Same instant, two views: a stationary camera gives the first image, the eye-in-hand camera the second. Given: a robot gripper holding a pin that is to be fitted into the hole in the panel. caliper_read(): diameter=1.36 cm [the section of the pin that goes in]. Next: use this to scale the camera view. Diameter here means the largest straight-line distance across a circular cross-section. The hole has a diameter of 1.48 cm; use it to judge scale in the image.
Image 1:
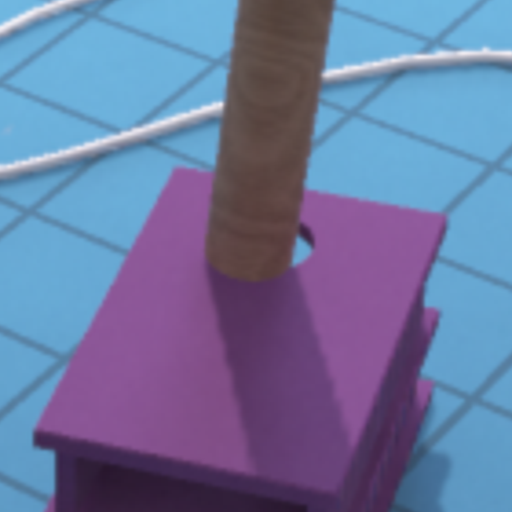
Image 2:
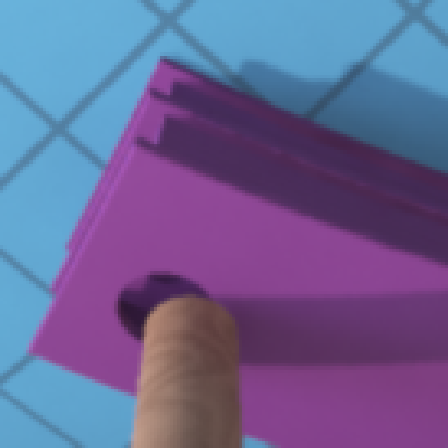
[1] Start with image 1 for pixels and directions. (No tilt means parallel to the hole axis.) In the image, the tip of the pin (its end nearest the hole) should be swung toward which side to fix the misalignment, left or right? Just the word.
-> right
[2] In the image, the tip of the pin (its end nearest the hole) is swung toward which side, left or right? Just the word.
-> left
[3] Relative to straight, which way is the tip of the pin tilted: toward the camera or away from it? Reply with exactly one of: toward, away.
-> away
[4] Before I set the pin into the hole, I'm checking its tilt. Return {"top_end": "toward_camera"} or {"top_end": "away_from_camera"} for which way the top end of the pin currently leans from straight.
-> {"top_end": "toward_camera"}
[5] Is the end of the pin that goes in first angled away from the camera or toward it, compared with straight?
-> away
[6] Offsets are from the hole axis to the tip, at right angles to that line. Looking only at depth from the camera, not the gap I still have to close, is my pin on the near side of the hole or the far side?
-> It's on the near side.
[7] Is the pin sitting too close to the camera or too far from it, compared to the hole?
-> Too close
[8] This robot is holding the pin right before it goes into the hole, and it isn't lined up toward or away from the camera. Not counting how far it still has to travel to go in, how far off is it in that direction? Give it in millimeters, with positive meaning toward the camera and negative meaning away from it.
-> +4.3 mm
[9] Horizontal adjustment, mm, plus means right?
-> 2.6 mm
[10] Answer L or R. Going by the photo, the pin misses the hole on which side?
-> L
